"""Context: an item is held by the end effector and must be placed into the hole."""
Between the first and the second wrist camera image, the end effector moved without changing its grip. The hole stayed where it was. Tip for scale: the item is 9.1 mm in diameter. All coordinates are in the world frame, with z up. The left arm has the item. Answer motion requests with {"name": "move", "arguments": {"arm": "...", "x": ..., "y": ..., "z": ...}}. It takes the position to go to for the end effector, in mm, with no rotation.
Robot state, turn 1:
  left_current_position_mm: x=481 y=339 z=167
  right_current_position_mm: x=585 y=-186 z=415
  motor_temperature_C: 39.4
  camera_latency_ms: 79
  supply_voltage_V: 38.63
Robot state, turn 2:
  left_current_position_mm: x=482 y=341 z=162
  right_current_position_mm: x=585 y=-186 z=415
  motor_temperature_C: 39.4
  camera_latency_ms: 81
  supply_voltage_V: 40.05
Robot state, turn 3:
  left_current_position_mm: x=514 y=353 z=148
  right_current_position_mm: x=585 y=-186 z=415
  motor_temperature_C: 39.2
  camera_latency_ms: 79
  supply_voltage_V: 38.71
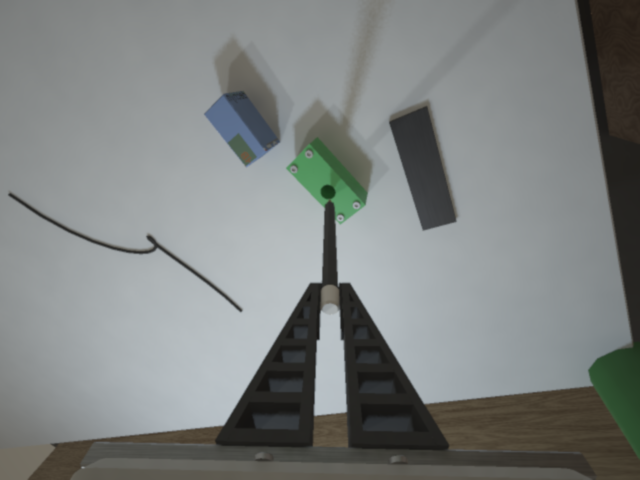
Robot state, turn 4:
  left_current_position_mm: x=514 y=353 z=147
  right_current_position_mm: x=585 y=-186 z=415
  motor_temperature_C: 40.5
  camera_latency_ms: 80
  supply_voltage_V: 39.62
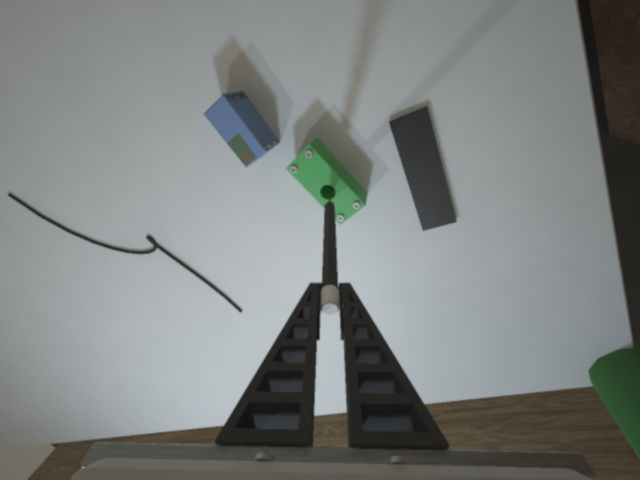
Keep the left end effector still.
{"name": "move", "arguments": {"arm": "left", "x": 514, "y": 353, "z": 147}}
